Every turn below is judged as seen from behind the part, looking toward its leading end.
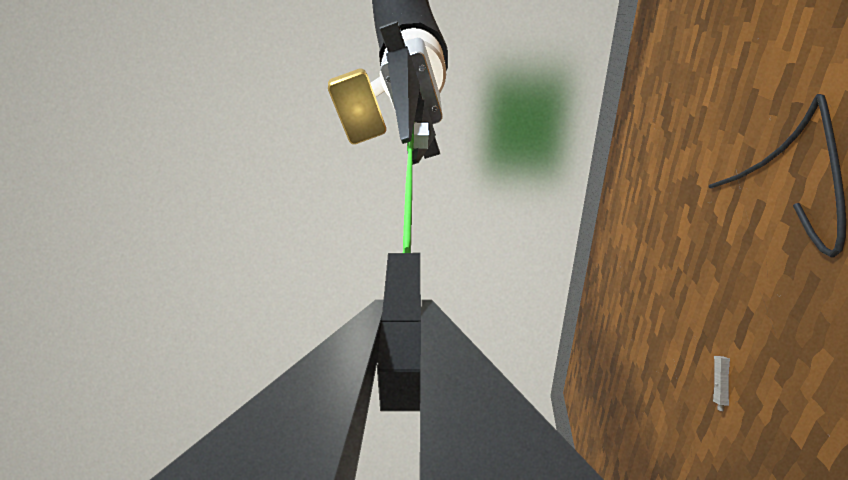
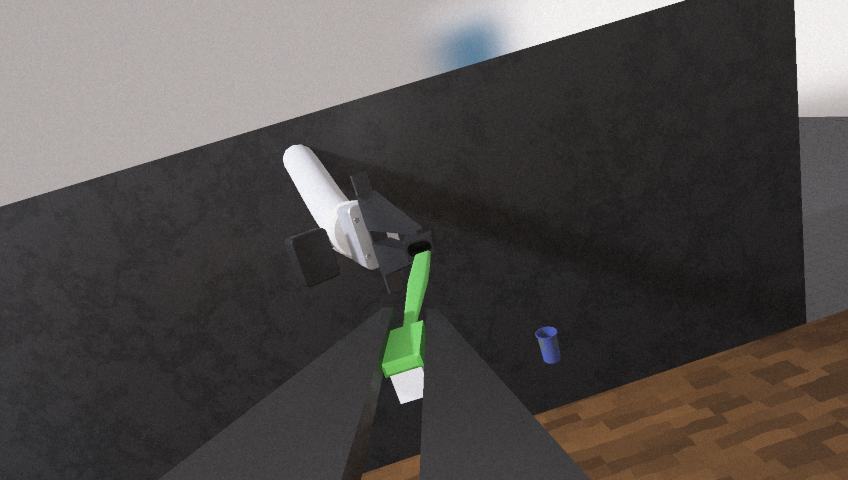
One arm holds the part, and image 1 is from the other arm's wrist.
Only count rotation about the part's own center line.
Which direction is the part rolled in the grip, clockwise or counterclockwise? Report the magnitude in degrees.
Counterclockwise, 21°

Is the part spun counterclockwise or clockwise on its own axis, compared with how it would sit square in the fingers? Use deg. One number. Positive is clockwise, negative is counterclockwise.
-21
